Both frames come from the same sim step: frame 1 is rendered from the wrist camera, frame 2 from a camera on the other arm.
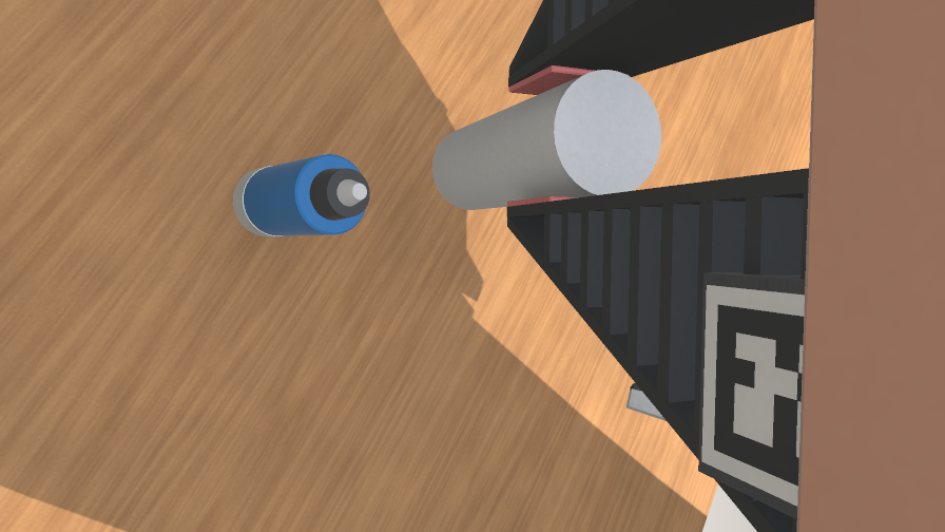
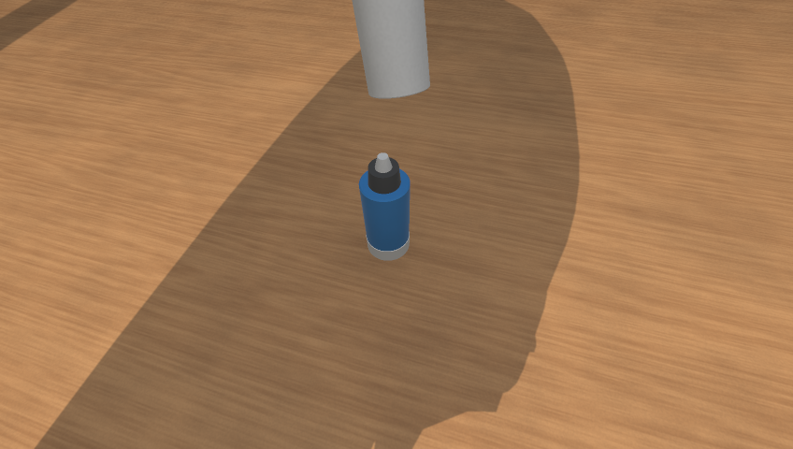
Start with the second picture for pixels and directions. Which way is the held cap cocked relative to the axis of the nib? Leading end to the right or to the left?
right
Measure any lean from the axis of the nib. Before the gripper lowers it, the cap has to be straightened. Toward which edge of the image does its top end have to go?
Right
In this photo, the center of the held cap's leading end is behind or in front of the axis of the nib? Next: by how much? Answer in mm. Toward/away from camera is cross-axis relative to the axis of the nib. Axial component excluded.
8 mm in front
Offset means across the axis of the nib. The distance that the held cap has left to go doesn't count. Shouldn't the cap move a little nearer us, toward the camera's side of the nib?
No
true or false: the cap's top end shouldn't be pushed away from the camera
true
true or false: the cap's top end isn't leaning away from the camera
false
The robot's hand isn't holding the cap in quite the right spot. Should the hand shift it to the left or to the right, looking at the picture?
It should shift it to the left.
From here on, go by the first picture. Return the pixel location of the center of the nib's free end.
[359, 191]
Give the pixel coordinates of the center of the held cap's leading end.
[470, 169]
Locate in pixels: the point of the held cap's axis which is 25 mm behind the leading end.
[517, 157]
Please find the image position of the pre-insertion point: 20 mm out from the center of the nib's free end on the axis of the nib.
[404, 186]
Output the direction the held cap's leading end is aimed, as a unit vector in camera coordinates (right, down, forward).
[-0.37, -0.05, 0.93]
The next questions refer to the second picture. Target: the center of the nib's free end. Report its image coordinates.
[382, 156]
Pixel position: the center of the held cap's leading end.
[399, 90]
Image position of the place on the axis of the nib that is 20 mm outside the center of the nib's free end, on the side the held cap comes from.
[379, 110]
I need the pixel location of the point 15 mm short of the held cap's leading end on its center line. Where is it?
[392, 32]
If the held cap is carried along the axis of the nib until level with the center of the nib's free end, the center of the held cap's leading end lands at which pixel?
[400, 170]
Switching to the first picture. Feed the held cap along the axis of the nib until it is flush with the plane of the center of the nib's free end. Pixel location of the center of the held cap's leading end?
[392, 179]
